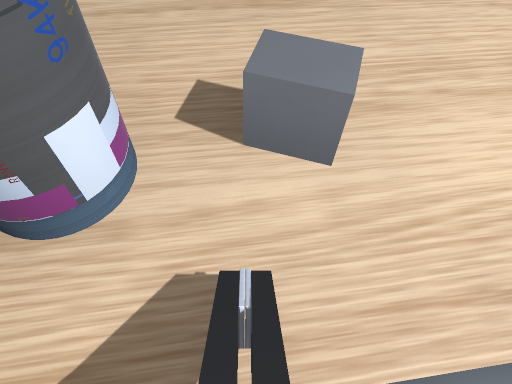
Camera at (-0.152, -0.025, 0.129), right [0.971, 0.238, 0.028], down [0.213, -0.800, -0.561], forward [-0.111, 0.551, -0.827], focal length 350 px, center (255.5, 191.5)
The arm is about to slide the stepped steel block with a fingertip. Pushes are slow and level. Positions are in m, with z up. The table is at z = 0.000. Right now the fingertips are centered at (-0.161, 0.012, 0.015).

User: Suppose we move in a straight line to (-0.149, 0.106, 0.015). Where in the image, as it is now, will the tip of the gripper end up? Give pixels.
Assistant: (319, 106)

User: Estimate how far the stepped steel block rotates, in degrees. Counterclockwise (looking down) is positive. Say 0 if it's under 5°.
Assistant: 24
